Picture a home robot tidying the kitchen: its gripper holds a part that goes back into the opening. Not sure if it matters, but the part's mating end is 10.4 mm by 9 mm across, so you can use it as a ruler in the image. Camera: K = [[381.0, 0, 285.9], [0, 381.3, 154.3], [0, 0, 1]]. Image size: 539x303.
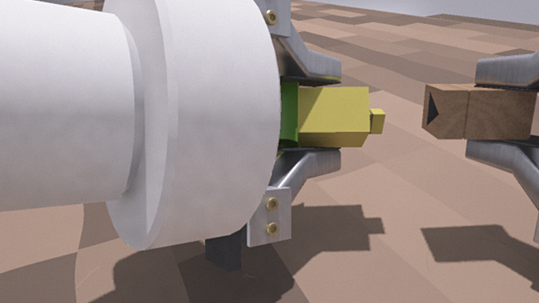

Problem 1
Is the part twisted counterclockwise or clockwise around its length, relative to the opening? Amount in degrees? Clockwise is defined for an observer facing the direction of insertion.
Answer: counterclockwise, 29 deg

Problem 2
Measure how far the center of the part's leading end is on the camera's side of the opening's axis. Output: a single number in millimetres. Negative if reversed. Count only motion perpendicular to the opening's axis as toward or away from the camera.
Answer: -12.7

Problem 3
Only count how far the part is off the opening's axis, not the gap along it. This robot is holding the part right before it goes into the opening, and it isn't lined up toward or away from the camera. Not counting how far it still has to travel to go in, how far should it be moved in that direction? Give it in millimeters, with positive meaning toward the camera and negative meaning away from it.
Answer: +12.7 mm
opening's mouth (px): (431, 110)
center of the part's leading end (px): (382, 118)
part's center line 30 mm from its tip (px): (304, 119)
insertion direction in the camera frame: [1.00, 0.00, -0.04]
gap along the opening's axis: 13.9 mm
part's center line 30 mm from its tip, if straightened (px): (304, 119)
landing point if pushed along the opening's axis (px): (419, 118)
